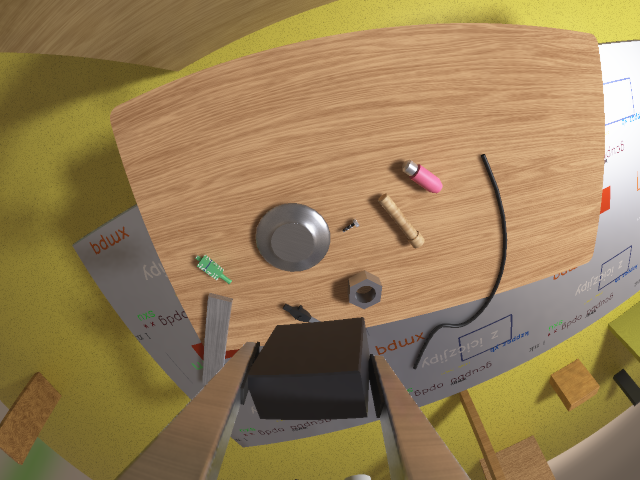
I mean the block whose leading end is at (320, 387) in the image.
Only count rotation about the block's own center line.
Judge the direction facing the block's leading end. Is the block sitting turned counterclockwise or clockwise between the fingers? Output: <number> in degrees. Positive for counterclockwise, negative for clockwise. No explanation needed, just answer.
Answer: +9

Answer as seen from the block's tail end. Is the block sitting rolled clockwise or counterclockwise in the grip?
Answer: Clockwise
